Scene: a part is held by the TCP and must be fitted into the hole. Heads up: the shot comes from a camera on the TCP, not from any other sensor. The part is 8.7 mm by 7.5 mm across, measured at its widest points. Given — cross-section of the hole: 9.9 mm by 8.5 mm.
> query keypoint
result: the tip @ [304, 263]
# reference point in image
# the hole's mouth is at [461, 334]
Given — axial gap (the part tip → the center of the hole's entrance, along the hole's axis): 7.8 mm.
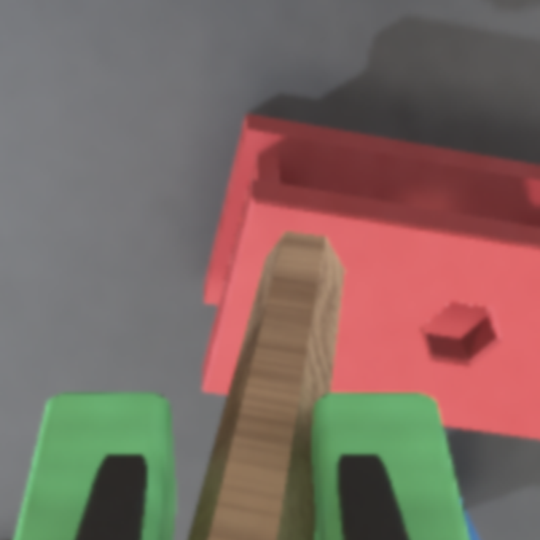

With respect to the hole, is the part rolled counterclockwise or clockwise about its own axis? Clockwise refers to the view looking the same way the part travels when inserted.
counterclockwise
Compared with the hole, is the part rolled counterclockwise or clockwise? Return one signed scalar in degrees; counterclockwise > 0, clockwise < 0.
12
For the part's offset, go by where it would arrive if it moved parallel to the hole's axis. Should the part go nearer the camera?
No
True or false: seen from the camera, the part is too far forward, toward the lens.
True
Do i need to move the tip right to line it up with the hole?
yes
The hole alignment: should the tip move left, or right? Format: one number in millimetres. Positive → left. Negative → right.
-15.2
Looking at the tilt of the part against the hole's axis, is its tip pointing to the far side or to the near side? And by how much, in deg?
far side, 7 degrees
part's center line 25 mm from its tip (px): [262, 478]
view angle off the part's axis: 38 degrees
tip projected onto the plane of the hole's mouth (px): [297, 216]
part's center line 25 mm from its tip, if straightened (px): [340, 499]
